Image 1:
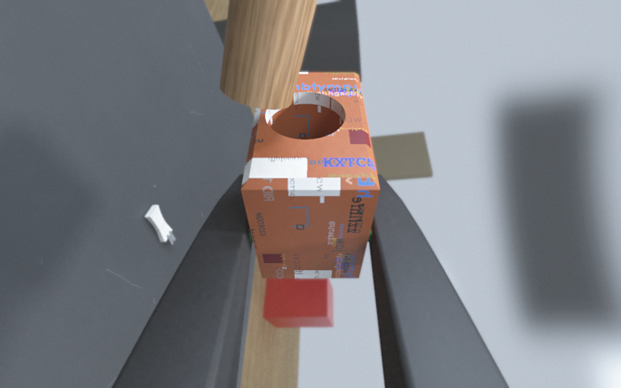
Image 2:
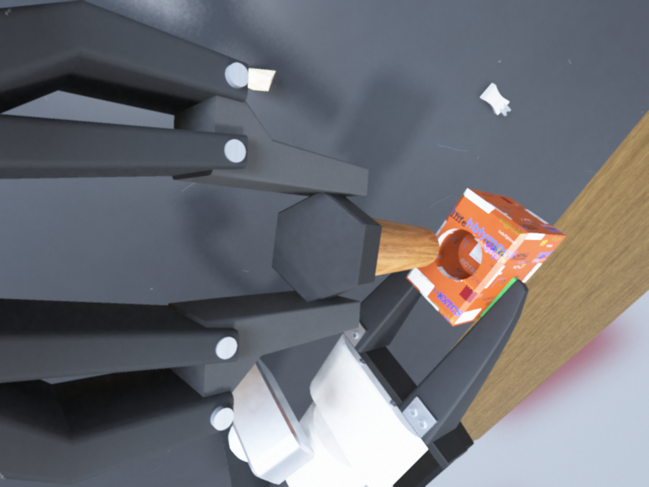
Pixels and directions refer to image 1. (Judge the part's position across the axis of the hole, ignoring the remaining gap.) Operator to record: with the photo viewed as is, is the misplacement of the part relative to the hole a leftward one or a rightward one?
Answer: Leftward
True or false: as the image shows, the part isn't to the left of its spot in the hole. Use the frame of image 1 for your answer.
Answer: False
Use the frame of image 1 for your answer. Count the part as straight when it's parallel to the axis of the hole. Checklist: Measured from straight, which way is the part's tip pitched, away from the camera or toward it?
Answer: The tip is pitched 11° toward the camera.
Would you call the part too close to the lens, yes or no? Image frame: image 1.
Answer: Yes
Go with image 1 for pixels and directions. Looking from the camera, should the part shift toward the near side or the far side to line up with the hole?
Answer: Far side
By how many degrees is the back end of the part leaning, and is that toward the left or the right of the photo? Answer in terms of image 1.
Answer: 16°, toward the right.
